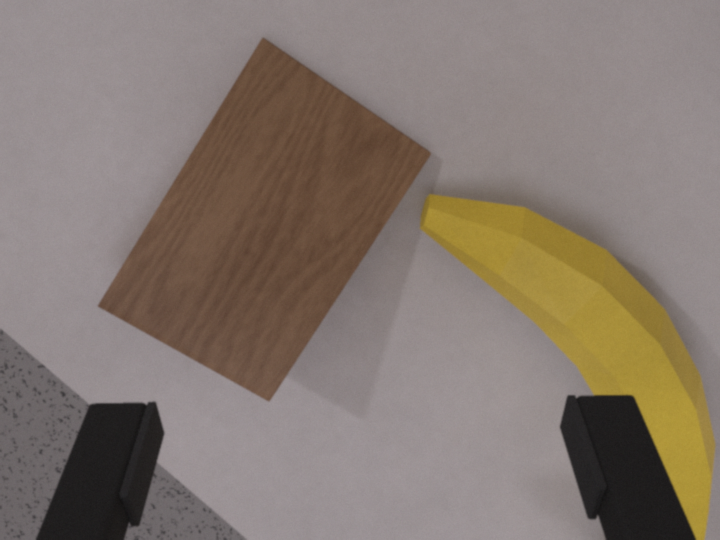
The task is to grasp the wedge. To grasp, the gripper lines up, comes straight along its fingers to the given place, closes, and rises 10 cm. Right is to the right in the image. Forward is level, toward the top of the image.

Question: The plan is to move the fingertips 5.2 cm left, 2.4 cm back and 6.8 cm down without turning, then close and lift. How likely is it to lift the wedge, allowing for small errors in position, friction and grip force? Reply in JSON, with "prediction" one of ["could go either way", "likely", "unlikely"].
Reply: {"prediction": "unlikely"}

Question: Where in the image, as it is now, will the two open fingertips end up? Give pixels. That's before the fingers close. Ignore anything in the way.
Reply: (55, 358) and (321, 354)

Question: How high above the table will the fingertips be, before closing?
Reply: 1.6 cm

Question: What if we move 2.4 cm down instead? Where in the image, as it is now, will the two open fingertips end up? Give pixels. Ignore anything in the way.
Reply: (187, 358) and (534, 352)

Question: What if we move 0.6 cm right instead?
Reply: (188, 416) and (590, 410)
